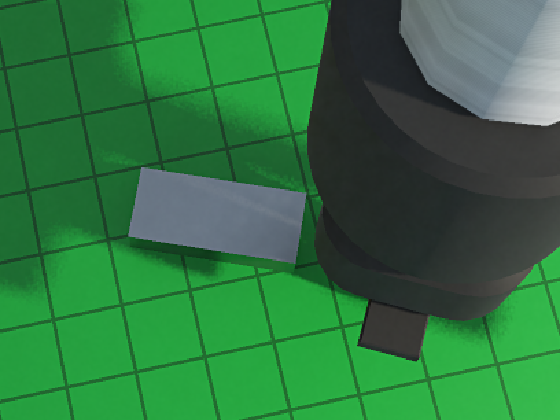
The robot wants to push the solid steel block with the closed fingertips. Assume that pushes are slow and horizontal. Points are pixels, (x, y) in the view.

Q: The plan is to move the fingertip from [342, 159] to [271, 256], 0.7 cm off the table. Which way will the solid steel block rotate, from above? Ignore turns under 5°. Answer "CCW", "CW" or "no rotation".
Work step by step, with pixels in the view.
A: In the view, it goes mostly down.
The center of mass is at [217, 220].
The push's line passes right of the center of mass.
Pushing down, right of the center of mass, turns it clockwise.
Answer: CW
